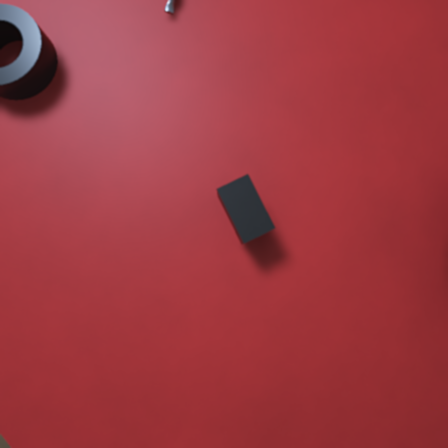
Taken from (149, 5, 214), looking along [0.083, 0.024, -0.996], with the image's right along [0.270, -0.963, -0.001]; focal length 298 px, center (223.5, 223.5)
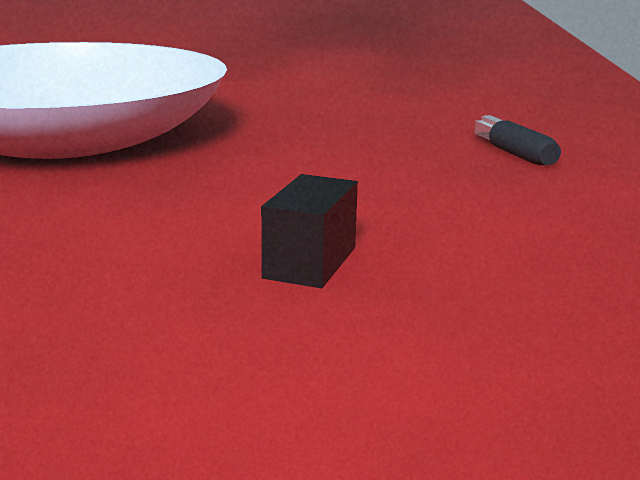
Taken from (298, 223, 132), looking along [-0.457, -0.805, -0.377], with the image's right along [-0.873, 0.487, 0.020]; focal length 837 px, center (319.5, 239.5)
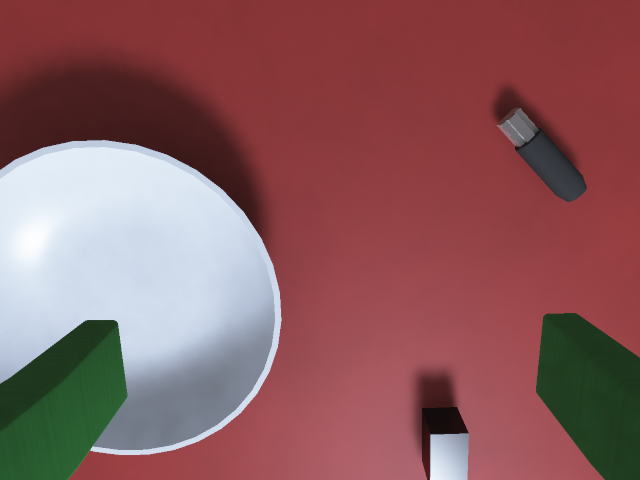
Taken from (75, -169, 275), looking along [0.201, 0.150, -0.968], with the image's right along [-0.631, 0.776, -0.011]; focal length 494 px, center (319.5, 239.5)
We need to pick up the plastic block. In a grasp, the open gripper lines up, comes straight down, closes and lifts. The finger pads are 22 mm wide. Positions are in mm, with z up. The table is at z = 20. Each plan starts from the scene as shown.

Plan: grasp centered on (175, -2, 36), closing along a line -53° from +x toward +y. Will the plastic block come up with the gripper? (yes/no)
yes

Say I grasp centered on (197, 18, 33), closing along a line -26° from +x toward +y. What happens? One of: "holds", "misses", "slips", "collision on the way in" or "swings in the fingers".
slips

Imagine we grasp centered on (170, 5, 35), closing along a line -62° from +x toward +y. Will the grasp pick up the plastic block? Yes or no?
Yes
